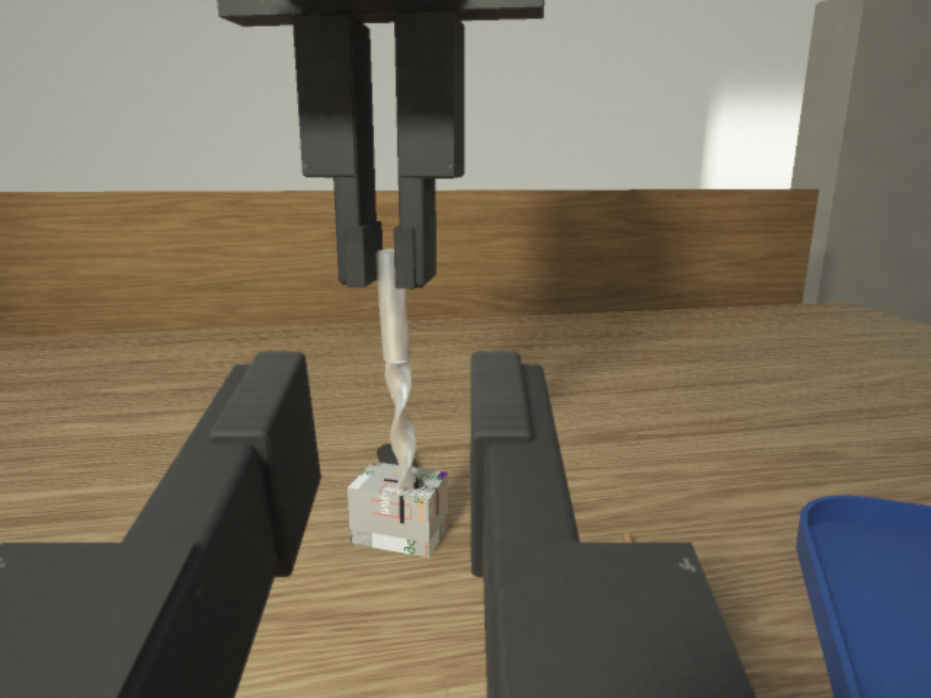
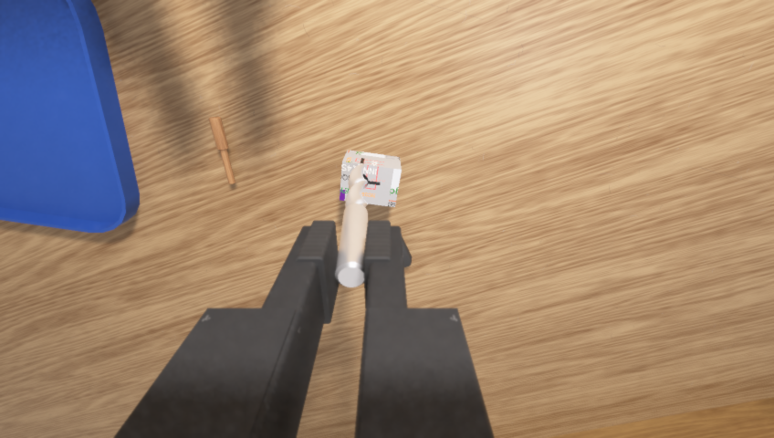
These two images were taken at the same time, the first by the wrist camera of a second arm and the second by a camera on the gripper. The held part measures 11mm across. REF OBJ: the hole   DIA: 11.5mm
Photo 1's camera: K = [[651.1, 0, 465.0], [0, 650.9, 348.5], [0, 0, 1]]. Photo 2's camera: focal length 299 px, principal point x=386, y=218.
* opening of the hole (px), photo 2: x=359, y=181
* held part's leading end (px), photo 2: x=358, y=170
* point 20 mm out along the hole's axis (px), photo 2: x=356, y=193
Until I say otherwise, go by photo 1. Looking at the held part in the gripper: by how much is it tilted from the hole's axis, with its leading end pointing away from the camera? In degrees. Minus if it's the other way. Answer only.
-2
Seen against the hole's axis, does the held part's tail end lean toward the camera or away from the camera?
away
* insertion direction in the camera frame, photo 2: [0.00, -0.47, 0.88]
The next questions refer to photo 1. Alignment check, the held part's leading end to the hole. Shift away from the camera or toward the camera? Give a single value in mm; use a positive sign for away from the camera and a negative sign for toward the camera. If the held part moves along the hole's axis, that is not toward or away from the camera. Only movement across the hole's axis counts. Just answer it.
8.3
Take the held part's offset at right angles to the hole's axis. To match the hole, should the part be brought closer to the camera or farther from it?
Farther
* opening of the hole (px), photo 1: x=411, y=483
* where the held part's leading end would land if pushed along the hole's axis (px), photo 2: x=359, y=168
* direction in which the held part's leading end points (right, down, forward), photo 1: [0.05, 0.97, 0.24]
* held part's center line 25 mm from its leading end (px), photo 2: x=357, y=187
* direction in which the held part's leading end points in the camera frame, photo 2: [-0.06, -0.49, 0.87]
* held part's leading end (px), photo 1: x=406, y=483
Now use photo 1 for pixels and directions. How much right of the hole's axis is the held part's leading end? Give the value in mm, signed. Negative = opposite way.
-2.2
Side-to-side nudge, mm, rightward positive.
2.2 mm
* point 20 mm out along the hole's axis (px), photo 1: x=410, y=442
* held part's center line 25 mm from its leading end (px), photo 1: x=402, y=429
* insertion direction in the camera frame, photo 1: [0.00, 0.96, 0.28]
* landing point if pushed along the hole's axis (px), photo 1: x=406, y=492
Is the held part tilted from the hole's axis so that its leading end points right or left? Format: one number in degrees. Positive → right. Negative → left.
3
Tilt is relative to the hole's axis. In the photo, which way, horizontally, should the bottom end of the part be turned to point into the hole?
Left
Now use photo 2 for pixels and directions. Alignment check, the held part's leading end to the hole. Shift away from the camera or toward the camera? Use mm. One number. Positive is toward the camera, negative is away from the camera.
-8.3
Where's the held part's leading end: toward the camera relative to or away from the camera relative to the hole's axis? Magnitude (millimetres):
toward, 8.3 mm
